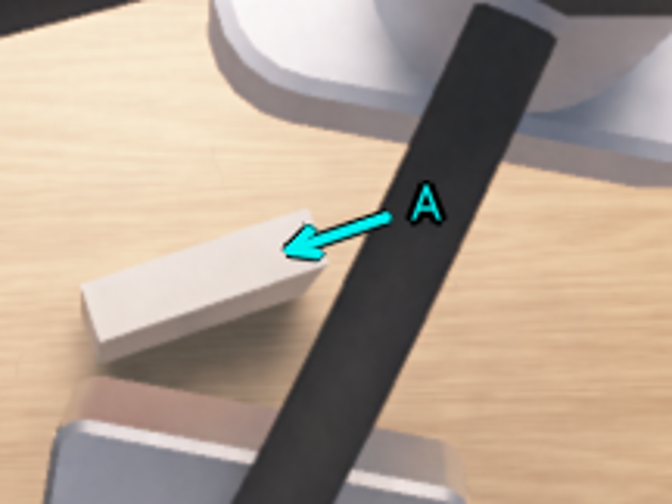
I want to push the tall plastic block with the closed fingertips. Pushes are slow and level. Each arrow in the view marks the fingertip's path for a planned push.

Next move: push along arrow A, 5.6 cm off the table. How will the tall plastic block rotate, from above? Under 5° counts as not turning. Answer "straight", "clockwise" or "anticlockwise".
straight
